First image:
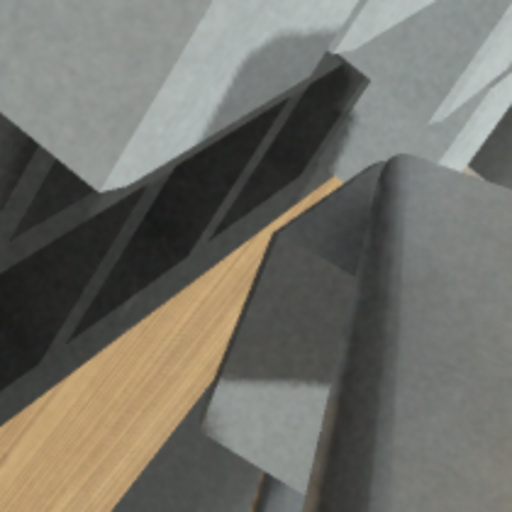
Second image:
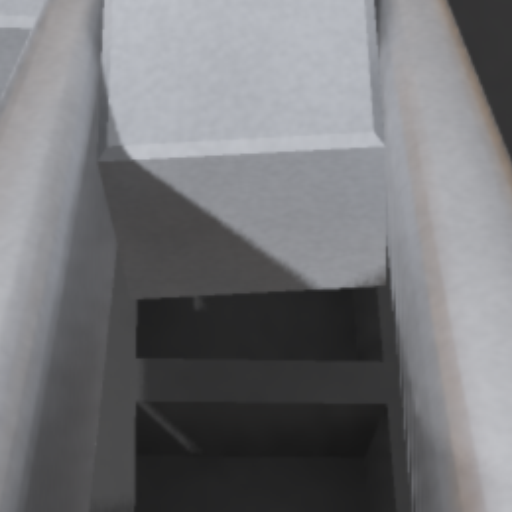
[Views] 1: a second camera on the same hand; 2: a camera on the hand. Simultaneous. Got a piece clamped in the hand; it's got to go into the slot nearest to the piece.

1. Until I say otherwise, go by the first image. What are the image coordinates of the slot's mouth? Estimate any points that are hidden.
[182, 215]

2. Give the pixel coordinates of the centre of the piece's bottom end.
[287, 286]

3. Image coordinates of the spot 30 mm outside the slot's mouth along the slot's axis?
[425, 413]

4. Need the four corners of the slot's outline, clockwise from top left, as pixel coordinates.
[175, 166], [291, 95], [188, 256], [65, 345]

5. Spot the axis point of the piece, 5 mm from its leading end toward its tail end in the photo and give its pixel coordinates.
[331, 312]

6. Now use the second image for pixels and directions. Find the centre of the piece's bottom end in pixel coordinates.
[256, 184]

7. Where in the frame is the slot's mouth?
[256, 248]

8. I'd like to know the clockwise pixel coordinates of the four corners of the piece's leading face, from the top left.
[146, 94], [362, 83], [376, 281], [141, 294]

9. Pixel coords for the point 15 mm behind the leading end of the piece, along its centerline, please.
[246, 94]

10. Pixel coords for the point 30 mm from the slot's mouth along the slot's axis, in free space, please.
[302, 68]

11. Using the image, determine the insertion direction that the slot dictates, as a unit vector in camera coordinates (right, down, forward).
[-0.16, 0.66, 0.73]

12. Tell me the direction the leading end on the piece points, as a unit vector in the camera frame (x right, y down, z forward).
[0.03, 0.65, 0.76]

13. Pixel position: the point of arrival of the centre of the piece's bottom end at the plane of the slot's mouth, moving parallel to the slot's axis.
[240, 252]

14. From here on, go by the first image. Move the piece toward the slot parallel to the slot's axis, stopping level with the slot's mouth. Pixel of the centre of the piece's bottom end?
[187, 205]

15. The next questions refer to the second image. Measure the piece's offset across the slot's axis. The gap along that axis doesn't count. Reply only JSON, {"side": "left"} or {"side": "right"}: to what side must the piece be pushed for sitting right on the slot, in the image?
{"side": "right"}

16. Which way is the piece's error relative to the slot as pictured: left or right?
Left

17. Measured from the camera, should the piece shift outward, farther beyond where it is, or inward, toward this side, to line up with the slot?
Outward

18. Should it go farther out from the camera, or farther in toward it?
Farther out from the camera, 0.8 mm.

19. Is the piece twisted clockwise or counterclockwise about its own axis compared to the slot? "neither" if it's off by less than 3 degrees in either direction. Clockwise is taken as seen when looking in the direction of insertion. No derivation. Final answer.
neither

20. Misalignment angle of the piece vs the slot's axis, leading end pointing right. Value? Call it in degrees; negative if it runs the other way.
+10

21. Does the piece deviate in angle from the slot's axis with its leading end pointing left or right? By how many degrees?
10 degrees right

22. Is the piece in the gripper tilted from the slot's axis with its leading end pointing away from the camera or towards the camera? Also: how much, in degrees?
4 degrees away

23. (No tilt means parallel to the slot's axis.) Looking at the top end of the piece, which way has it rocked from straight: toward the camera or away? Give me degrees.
Toward the camera, 4°

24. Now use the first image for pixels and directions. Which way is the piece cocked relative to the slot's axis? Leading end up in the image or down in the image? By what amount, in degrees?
8 degrees down
